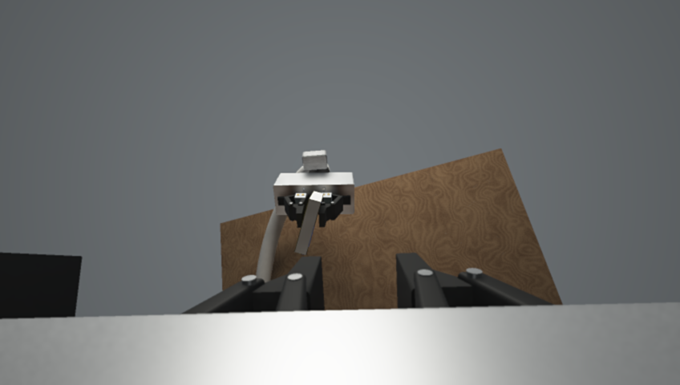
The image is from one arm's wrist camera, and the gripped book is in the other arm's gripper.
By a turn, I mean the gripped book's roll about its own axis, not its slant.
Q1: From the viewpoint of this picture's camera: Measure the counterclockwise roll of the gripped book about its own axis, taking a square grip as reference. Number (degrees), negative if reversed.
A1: -17
